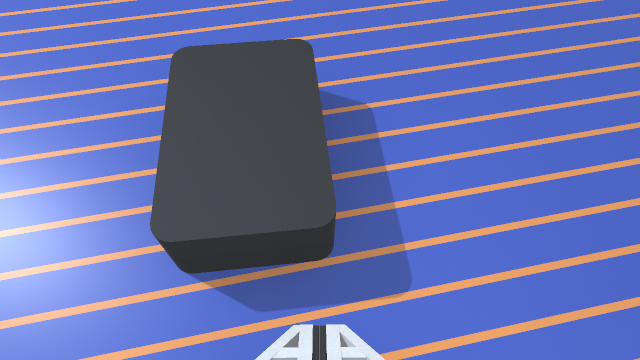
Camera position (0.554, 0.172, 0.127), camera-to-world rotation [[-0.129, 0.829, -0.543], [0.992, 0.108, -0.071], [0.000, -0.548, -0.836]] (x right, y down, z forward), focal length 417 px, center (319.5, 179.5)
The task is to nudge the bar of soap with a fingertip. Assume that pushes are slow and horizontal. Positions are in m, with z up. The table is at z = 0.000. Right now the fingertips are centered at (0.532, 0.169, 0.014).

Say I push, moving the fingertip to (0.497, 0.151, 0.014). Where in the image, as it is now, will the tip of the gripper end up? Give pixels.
(276, 219)

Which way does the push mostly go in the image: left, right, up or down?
up

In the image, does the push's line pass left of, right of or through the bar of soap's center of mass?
Through it

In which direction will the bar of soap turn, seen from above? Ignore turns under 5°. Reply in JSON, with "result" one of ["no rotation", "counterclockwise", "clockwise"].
{"result": "no rotation"}
